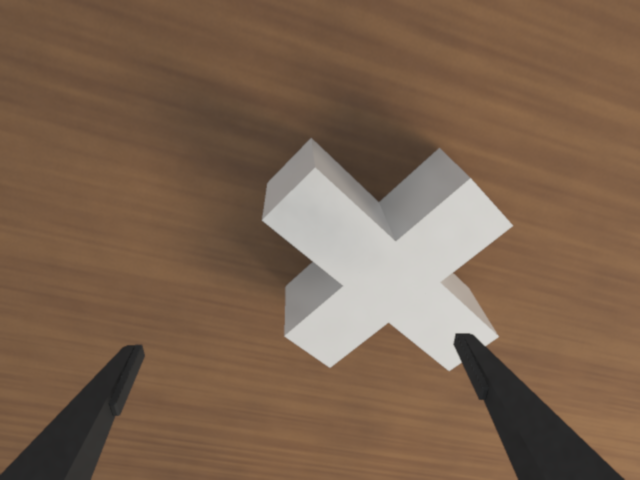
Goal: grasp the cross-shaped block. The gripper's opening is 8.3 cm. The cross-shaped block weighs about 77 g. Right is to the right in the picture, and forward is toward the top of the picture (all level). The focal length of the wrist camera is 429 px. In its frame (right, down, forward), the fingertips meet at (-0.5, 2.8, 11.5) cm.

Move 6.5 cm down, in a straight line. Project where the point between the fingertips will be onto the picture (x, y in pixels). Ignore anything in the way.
(298, 230)

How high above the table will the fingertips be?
-1.6 cm

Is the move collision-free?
No.
